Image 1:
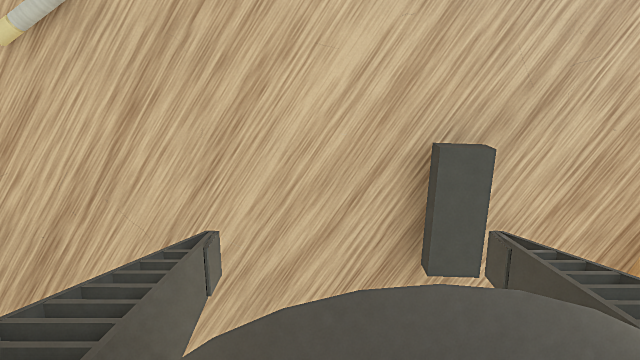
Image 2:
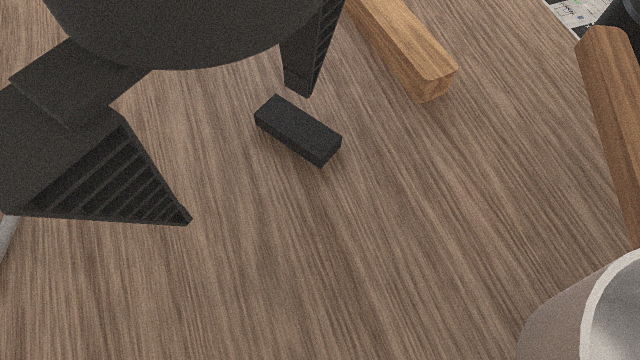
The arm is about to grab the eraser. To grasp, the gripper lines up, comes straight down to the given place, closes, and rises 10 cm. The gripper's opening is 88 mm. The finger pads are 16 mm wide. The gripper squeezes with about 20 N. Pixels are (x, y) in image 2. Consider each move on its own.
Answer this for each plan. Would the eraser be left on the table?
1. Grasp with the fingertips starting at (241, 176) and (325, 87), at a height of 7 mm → No
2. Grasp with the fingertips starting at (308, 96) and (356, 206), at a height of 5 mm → Yes
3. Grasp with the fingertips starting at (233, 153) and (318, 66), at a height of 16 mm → Yes
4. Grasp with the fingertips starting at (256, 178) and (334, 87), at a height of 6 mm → No
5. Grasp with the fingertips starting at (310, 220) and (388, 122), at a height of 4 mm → Yes
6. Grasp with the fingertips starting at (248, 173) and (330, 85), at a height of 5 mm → No
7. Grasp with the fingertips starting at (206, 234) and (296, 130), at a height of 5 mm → Yes
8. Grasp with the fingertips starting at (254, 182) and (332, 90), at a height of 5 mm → No
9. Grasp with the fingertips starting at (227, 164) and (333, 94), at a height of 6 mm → No
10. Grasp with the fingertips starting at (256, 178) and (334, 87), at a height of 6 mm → No
